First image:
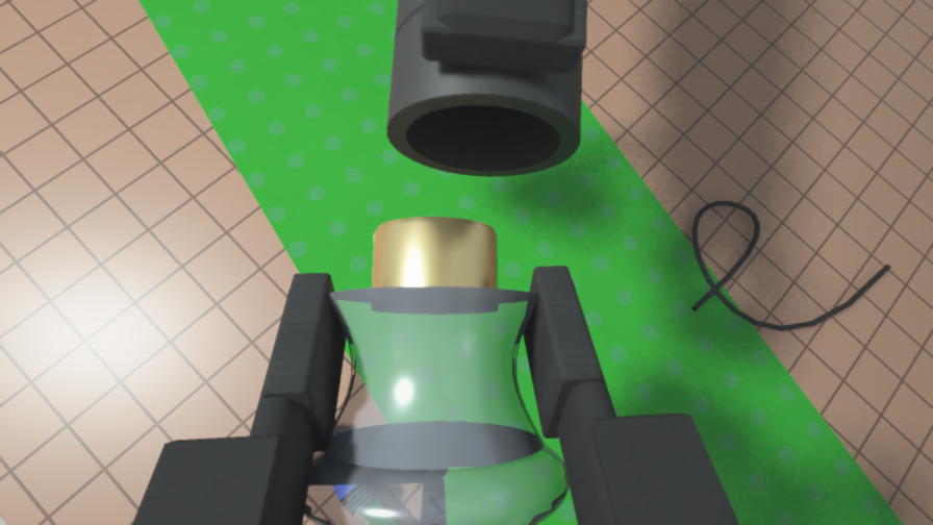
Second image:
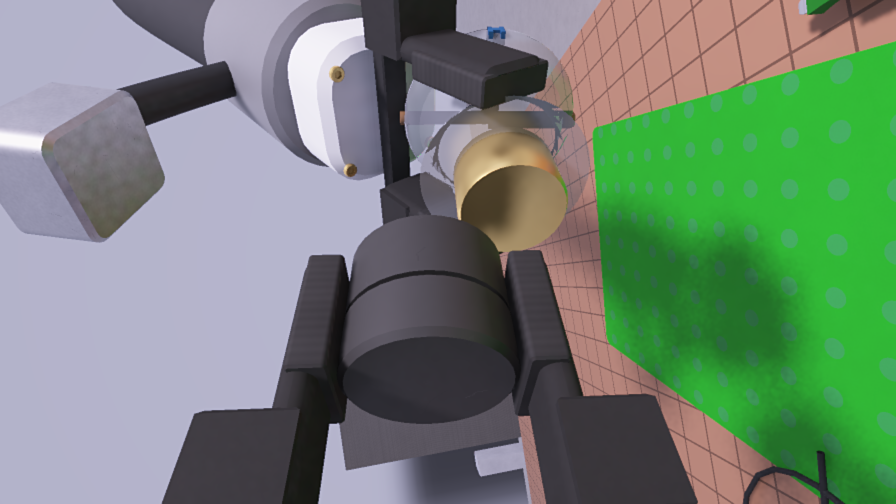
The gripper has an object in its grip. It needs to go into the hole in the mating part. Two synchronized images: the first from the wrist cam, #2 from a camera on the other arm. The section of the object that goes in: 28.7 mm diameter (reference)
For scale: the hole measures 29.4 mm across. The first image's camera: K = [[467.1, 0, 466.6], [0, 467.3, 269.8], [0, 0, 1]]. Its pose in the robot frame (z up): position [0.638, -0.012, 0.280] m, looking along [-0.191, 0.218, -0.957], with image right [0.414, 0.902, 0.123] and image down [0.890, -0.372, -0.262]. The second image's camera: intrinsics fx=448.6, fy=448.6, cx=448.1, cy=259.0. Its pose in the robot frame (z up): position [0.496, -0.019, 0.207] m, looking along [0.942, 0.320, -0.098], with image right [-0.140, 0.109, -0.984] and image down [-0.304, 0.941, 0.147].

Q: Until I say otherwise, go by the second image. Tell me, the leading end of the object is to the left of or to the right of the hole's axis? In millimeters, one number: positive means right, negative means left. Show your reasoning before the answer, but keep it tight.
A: Tip at (513, 211), hole at (427, 271)
Gap along the axis ≈ 12.8 mm
Pushed straight in, it lands at (521, 246)
Its miss has a component of 96.6 px right
Scale that way ≈ 4.14 px/mm
Offset = 96.6 / 4.14 = 23.3 mm
So: 23.3

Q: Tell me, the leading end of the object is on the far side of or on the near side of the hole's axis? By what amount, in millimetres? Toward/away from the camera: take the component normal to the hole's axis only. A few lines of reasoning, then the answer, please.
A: The second image: tip at (513, 211), hole at (427, 271)
The first image: tip at (436, 231), hole at (482, 143)
Let g be the gap along the axis, d the offset away from the second image's camera, and s the offset to the right in the second image
s ≈ 23.3 mm
In the second image it looks 14.9 mm out along the axis: 0.73 g - 0.67 d + 0.1 s = 14.9
In the first image it looks -9.8 mm across the axis (right is positive): 0.98 d - 0.22 s = -9.8
Solving: g = 12.8 mm, d = -4.8 mm
So: 4.8 mm to the near side

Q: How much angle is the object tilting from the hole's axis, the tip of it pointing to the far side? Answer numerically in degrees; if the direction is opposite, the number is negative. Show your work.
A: Tip at (513, 211)
50 mm back along its center line: (489, 124)
If it were straight, that would be at (490, 116)
The difference has a component of 7.8 px to the far side
At about 2.71 px/mm, that's 7.8 / 2.71 = 2.9 mm
Its tail end leans asin(2.9 / 50) = 3° that way, so its tip points to the near side
So: -3
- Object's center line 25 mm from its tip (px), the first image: (435, 339)
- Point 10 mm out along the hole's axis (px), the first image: (480, 193)
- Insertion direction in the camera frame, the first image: [0.06, -0.99, 0.15]
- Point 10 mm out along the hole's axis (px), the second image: (426, 244)
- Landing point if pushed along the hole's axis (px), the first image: (439, 179)
